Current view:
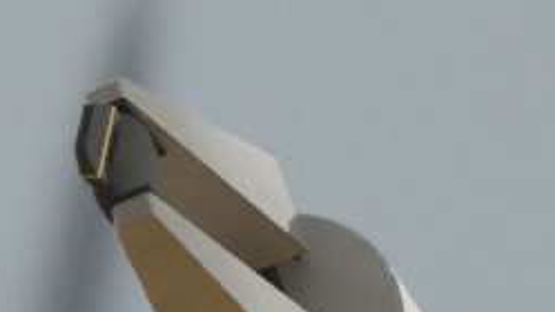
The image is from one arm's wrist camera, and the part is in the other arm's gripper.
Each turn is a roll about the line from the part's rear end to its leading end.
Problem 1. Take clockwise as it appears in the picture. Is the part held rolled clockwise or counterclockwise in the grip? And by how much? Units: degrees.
Clockwise, 24°
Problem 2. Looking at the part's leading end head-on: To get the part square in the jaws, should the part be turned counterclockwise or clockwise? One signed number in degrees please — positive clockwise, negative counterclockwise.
-24
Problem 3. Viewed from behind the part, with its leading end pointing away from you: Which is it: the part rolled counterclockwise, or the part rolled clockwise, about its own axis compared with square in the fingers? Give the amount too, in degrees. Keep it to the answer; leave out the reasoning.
Counterclockwise, 24°
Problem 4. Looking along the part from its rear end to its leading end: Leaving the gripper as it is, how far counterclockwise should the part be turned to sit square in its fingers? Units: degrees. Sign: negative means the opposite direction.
-24
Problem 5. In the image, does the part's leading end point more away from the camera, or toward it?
Toward
